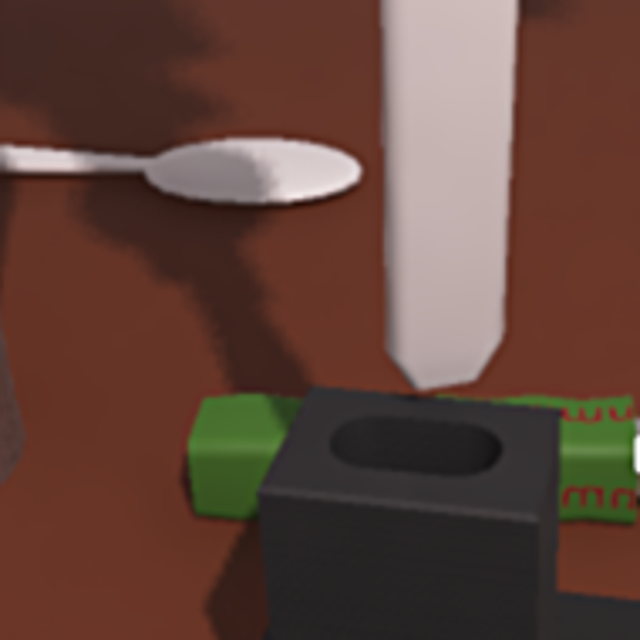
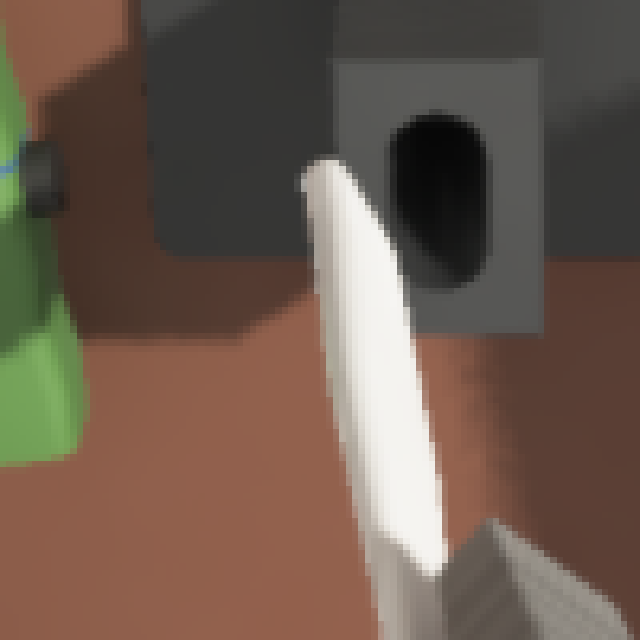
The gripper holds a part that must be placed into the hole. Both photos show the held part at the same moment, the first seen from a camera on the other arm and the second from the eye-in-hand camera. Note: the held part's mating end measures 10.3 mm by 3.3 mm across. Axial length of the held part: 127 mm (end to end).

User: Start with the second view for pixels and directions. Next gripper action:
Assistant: Tilt the part's tail end 5.3° left and 3.3° away from the camera, pivoting on its leading end. Turn it 27.6° clockwise, as seen from its tail end. Move the part 6.9 mm right. Then push it straight in.
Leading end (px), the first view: (444, 378)
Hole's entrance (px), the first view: (415, 445)
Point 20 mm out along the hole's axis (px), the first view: (408, 232)
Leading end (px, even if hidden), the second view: (346, 201)
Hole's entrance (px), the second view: (438, 203)
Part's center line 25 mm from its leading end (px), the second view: (366, 323)
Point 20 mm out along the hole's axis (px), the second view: (433, 311)
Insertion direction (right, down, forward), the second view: [0.12, -0.37, 0.92]
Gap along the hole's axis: 2.5 mm
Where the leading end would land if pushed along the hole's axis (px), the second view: (348, 189)
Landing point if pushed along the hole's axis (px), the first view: (444, 401)
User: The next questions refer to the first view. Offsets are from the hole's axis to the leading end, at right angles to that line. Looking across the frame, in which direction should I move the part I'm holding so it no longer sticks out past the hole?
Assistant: To the left.
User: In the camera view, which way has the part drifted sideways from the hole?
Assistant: To the right
